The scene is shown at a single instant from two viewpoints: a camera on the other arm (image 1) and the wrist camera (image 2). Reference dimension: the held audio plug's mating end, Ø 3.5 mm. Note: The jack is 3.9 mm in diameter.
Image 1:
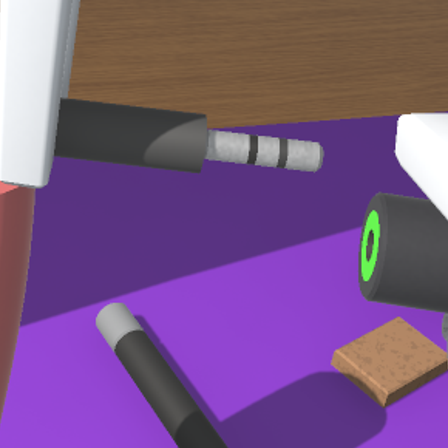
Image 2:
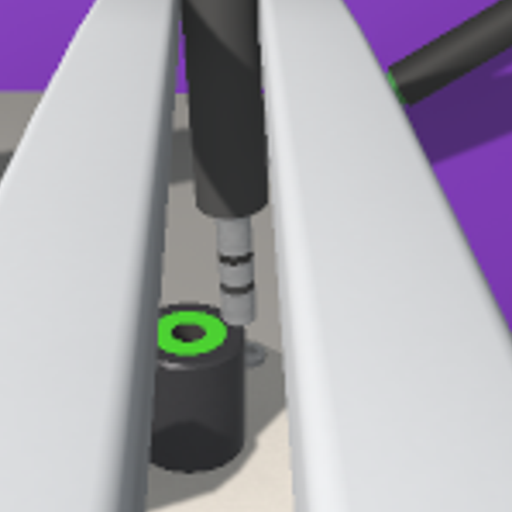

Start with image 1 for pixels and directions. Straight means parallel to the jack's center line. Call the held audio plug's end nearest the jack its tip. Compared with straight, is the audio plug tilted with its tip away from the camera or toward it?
It's tilted with its tip away from the camera.
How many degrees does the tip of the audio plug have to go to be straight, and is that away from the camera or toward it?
3°, toward the camera
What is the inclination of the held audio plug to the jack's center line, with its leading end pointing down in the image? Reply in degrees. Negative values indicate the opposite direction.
-2
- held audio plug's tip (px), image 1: [320, 157]
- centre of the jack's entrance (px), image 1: [370, 245]
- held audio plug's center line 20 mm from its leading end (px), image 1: [151, 137]
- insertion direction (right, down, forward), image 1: [0.98, 0.14, -0.10]
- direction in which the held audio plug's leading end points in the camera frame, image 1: [0.99, 0.11, -0.05]
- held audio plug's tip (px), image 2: [239, 320]
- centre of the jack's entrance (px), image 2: [188, 332]
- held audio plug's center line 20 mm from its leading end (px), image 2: [228, 145]
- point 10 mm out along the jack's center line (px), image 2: [187, 255]
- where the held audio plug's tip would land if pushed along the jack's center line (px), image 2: [239, 373]
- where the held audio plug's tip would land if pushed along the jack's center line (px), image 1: [379, 166]
